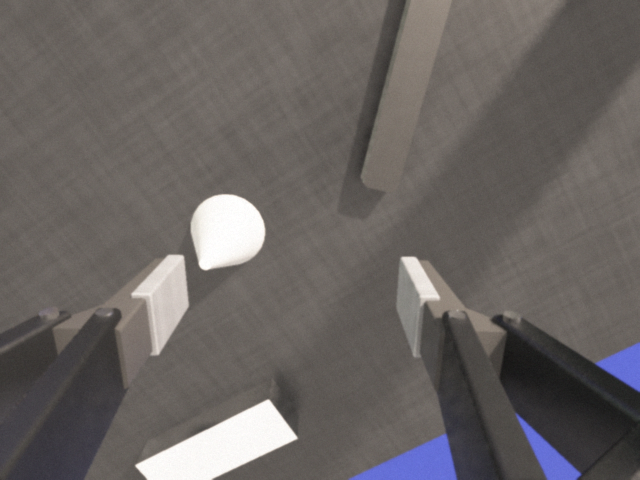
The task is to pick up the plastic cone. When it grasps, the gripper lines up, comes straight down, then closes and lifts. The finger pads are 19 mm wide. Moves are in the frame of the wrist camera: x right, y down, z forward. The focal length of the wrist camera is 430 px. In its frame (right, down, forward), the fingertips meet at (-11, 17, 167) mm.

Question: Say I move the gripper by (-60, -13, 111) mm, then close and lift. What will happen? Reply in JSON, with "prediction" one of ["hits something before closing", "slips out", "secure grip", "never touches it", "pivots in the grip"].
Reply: {"prediction": "secure grip"}

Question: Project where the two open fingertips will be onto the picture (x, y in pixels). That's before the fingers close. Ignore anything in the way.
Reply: (146, 245) and (273, 246)

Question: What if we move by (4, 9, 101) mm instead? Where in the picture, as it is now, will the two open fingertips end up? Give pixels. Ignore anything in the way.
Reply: (242, 280) and (374, 281)

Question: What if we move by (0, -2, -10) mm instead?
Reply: (178, 279) and (402, 281)

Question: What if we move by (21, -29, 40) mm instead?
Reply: (257, 213) and (427, 215)
